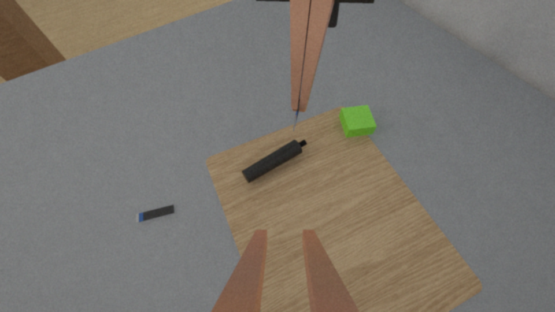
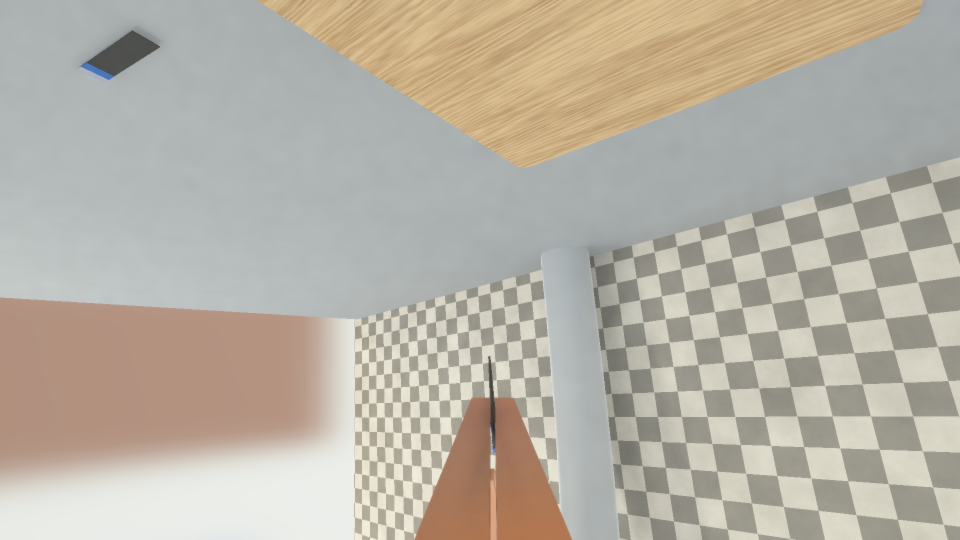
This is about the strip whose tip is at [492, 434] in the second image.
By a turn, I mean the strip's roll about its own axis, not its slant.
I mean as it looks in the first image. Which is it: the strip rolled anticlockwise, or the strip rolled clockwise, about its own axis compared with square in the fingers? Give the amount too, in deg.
clockwise, 5°
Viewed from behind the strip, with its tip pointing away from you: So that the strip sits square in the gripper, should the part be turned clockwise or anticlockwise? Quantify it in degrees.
clockwise, 5°
